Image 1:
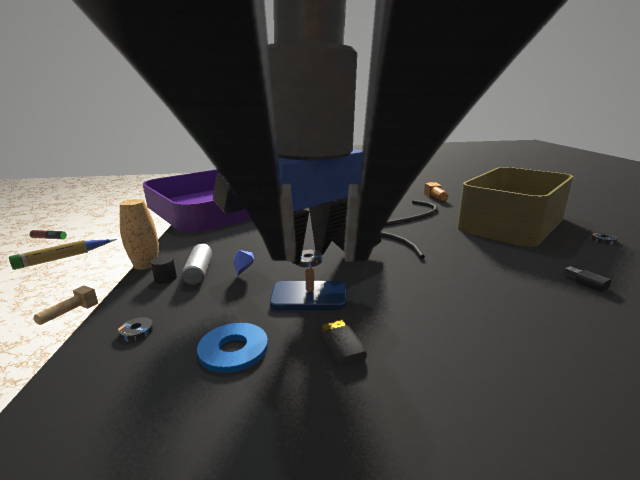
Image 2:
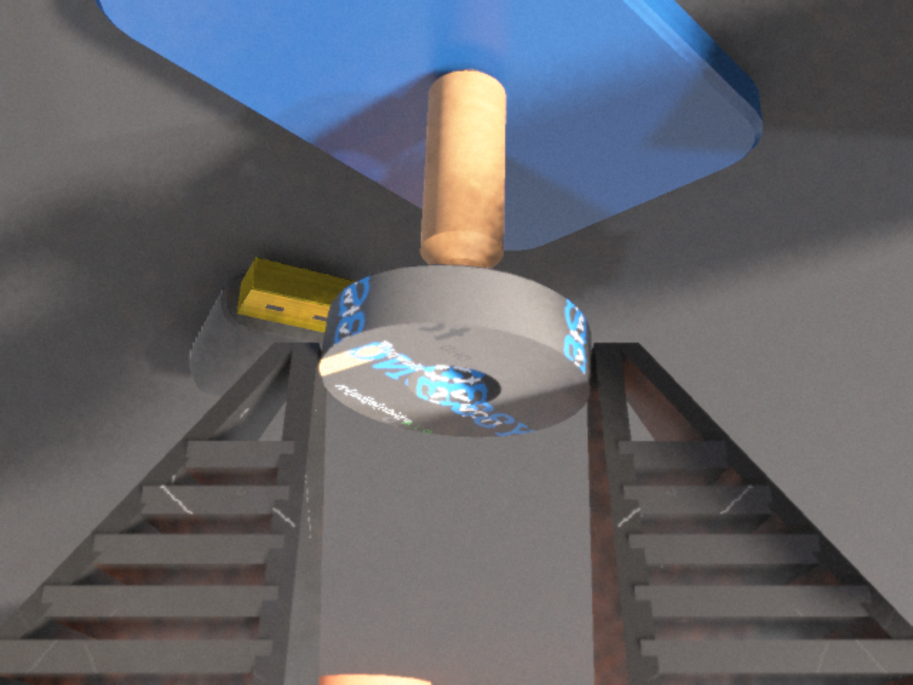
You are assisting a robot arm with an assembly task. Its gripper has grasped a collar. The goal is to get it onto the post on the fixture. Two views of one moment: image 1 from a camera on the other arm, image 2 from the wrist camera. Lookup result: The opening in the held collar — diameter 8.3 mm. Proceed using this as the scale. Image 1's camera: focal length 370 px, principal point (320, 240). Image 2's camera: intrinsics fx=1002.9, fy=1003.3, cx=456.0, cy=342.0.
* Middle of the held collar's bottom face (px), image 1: (308, 261)
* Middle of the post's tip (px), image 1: (309, 268)
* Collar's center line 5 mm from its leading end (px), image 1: (308, 256)
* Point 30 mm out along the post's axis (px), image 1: (308, 235)
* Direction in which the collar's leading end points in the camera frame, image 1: [0.07, 0.92, 0.39]
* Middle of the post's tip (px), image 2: (461, 269)
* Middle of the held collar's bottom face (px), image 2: (458, 331)
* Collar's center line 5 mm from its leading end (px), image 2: (454, 382)
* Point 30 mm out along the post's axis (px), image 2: (450, 597)
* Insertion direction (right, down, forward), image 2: [0.03, -0.90, 0.43]
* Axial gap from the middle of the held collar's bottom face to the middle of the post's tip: 6.7 mm
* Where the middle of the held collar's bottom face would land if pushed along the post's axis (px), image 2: (461, 266)
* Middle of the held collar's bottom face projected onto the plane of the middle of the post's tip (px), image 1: (308, 268)
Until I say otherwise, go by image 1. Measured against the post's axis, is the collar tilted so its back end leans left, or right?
Left
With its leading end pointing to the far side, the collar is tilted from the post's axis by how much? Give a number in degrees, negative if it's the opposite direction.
+1
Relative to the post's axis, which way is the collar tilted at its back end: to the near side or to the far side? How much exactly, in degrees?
Near side, 1 degree
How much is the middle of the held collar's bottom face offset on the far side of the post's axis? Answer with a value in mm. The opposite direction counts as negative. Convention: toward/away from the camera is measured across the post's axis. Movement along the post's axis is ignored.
+0.4
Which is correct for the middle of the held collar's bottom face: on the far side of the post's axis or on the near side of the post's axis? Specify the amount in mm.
Far side, 0.4 mm
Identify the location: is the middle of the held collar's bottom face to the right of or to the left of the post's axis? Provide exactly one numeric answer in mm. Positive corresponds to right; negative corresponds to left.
-0.4
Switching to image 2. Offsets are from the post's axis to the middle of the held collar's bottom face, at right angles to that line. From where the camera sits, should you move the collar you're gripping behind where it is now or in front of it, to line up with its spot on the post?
Behind
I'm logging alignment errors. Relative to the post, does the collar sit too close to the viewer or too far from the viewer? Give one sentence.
It sits too close to the viewer.
